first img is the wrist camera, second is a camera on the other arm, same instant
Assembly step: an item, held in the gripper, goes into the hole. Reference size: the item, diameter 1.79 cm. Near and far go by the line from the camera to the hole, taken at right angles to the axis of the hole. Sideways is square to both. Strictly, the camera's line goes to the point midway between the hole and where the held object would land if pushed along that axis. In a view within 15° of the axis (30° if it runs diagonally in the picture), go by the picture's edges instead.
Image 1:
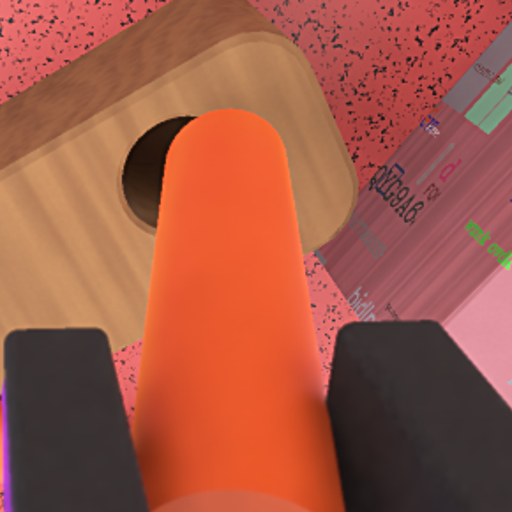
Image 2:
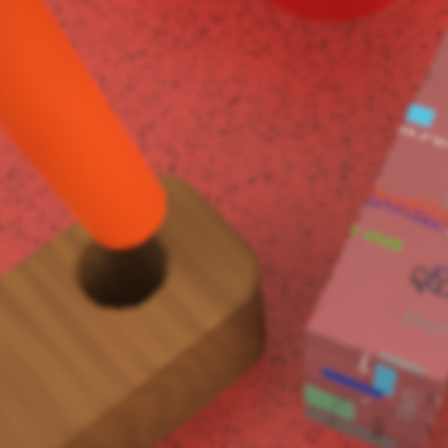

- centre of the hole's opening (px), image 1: [183, 177]
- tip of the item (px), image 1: [225, 168]
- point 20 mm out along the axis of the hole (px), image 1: [205, 222]
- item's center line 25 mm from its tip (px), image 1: [226, 228]
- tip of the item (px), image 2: [124, 209]
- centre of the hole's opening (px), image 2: [121, 266]
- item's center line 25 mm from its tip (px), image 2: [77, 145]
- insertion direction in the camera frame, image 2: [0.02, 0.38, 0.93]
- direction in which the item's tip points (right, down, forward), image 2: [0.21, 0.34, 0.92]
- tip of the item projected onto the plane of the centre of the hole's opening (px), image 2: [134, 239]
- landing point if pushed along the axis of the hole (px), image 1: [209, 141]
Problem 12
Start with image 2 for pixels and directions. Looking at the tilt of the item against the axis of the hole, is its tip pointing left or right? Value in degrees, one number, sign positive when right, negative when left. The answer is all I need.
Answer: 11
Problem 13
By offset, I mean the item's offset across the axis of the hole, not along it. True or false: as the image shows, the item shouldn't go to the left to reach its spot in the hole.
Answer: False
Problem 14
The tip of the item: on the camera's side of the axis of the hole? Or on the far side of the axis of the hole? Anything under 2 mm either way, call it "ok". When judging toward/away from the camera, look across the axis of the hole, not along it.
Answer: far side
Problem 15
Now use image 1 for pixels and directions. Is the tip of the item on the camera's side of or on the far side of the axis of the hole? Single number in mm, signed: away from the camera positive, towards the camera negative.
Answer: -3.1
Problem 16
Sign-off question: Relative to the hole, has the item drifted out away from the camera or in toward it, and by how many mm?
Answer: In toward the camera, 3.1 mm
